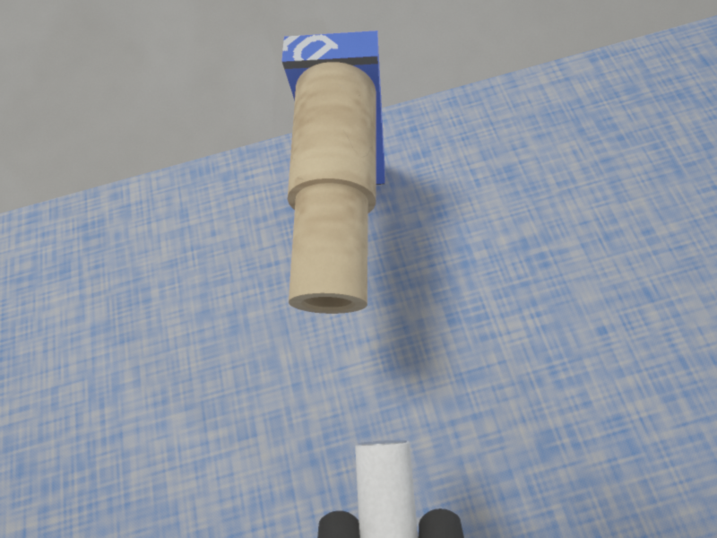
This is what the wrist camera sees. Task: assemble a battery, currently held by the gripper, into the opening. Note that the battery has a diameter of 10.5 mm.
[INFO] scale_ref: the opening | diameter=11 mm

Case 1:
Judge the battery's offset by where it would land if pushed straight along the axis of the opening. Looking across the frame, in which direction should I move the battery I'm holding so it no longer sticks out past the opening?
To the left.

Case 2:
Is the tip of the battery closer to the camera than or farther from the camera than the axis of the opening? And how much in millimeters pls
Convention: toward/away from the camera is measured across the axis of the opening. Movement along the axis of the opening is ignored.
closer, 8.0 mm

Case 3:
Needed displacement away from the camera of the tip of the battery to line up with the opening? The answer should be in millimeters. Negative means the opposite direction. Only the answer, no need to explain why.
8.0

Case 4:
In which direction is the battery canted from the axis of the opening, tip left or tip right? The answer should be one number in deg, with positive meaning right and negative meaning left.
-3.9

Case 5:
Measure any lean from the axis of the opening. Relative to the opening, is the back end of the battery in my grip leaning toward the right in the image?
Yes

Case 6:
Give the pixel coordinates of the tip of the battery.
(382, 442)

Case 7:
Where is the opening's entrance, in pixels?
(328, 304)

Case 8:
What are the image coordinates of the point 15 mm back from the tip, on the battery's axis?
(388, 530)

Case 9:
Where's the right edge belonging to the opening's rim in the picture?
(351, 304)

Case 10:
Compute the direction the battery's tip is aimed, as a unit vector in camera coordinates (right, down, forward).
[-0.06, -0.95, 0.31]

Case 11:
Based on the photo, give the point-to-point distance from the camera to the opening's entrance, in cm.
10.0 cm

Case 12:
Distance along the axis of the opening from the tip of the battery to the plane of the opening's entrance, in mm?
29.4 mm

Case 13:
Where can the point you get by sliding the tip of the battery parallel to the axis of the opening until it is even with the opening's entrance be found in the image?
(381, 295)

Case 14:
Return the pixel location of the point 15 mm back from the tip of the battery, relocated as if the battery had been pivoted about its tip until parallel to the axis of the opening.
(382, 531)

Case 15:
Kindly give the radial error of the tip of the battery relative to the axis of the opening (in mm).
14.3 mm
